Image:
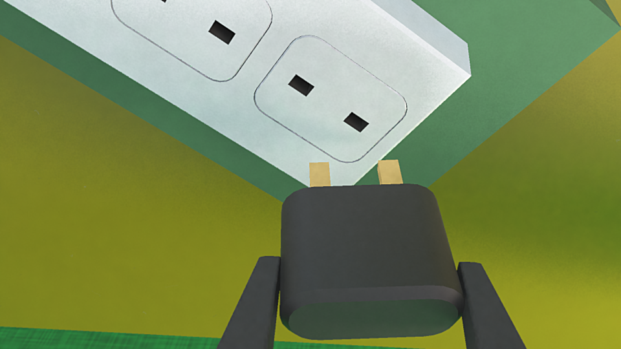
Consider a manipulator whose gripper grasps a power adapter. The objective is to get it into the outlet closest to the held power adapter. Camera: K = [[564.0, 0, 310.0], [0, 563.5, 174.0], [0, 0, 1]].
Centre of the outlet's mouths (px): (329,104)
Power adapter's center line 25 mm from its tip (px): (360,221)
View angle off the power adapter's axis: 41°
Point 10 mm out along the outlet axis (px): (325,122)
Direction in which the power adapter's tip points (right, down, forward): [-0.03, -0.66, 0.75]
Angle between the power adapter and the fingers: 5°
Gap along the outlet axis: 12.4 mm
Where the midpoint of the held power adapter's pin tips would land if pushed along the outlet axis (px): (356,141)
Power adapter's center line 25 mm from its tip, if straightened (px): (345,219)

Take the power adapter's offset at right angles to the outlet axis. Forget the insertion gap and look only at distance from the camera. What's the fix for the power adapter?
Move it toward the camera.

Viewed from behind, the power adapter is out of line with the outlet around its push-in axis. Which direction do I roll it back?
Clockwise

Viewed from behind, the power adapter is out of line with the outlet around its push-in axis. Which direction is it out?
Counterclockwise

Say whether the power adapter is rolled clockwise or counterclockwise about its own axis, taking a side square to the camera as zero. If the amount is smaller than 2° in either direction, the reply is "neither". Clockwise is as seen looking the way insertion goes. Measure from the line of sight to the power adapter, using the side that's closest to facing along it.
Clockwise

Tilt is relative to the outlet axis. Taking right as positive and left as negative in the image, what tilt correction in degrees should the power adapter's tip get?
10°

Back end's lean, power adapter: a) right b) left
a
